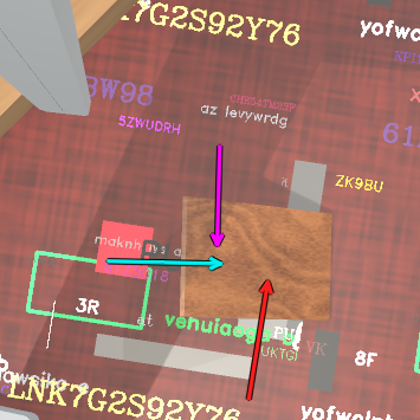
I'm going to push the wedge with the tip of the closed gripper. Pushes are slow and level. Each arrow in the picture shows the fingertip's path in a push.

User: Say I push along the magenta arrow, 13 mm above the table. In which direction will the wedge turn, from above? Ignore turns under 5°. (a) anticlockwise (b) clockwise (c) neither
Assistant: a
